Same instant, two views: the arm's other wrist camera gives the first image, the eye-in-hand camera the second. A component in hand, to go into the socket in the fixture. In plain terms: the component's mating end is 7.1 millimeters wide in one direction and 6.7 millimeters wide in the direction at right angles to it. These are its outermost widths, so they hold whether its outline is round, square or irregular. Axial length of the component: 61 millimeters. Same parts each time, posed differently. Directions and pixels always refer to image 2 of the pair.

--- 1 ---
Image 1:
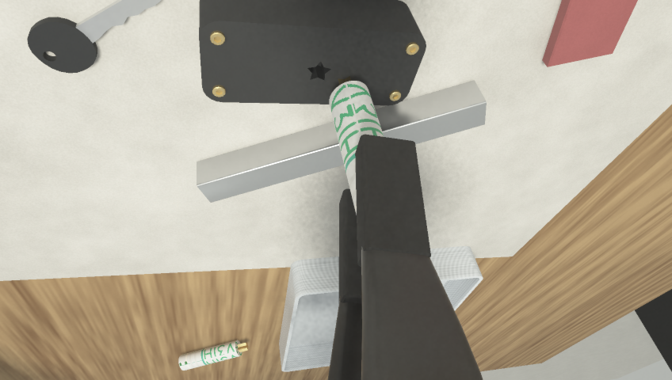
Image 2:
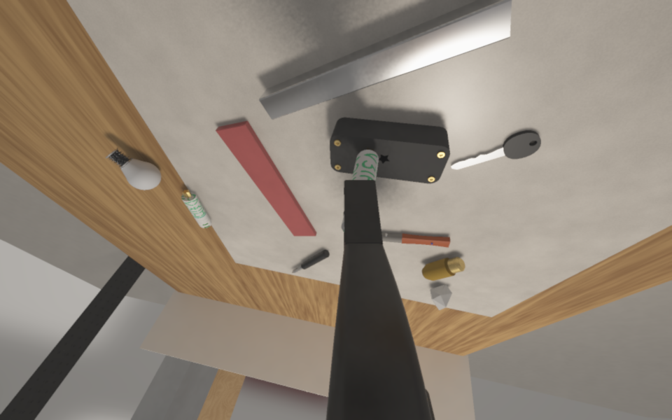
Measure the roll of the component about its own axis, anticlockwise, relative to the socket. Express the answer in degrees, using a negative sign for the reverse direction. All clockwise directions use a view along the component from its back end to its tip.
-18.0
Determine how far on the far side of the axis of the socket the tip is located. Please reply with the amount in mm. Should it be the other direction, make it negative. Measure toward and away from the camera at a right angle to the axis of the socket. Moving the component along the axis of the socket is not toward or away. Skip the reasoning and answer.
-4.4
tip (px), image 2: (368,151)
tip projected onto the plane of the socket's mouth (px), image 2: (368,151)
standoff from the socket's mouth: 0.2 mm

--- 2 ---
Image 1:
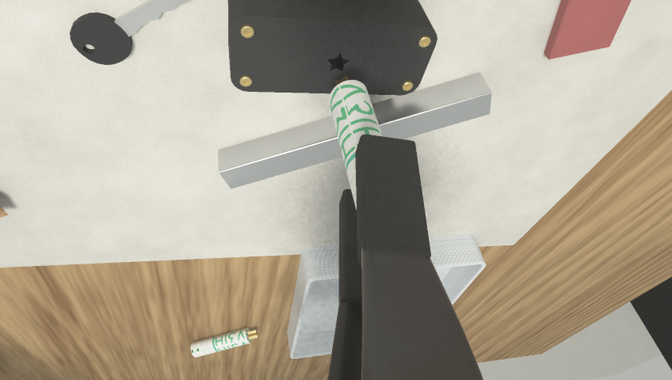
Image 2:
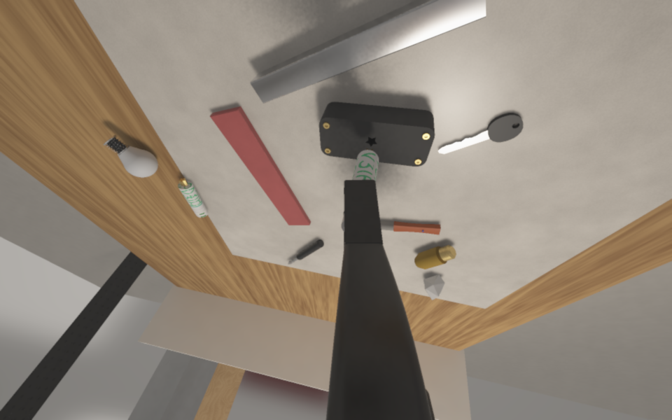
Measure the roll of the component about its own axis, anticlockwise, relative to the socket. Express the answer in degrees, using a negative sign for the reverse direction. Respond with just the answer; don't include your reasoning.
0.0
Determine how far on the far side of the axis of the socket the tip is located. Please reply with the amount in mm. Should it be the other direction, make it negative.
0.0
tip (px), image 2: (369,152)
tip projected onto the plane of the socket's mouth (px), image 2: (371,141)
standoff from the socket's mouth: 11.4 mm
